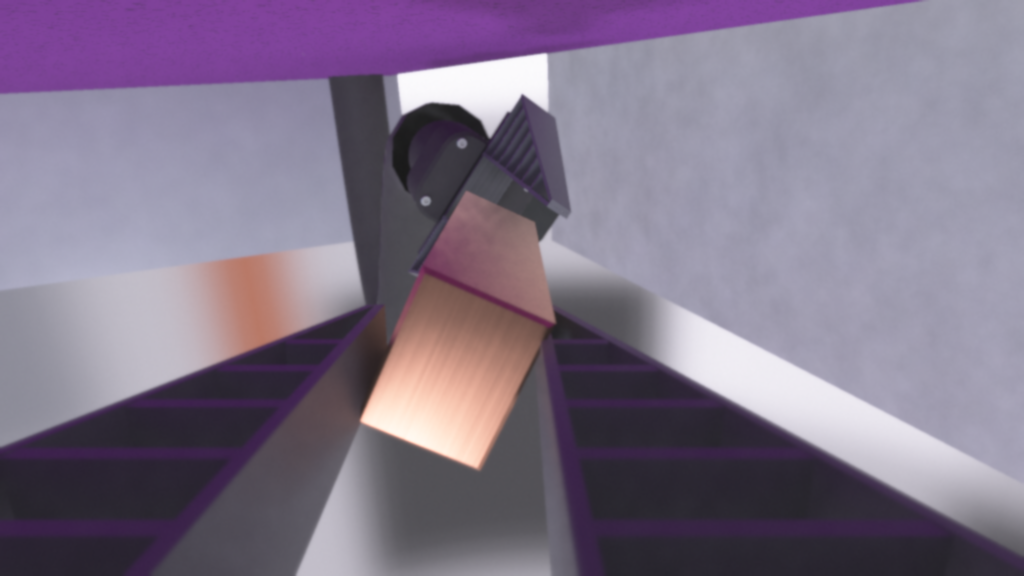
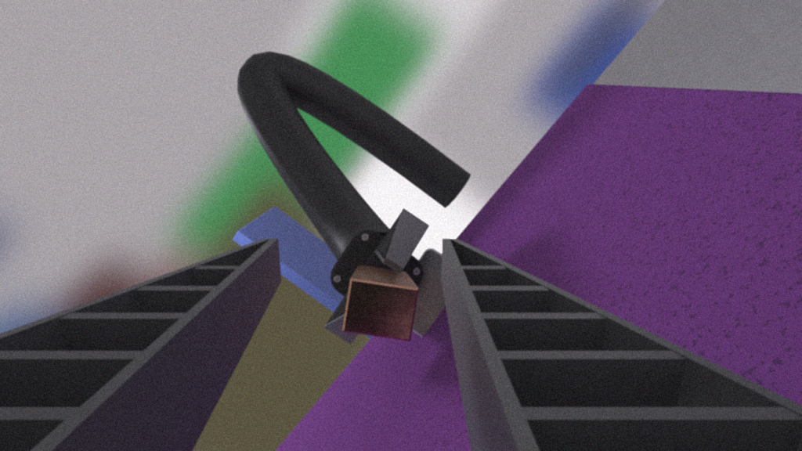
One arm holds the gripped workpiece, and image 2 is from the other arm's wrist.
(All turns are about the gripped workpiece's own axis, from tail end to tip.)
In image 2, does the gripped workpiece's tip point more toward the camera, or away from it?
Toward
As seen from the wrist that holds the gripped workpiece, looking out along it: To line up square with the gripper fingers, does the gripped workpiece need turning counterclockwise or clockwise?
Counterclockwise
